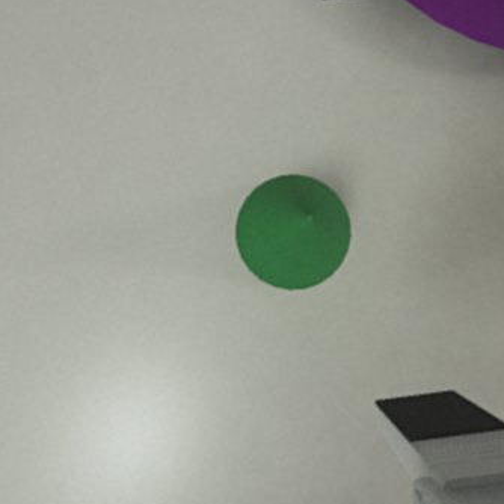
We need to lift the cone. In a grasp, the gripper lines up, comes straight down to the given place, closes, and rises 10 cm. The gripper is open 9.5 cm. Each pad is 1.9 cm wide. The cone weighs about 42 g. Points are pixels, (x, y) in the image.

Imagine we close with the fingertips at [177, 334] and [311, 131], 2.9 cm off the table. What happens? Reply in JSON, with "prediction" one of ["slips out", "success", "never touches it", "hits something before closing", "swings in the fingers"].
{"prediction": "slips out"}
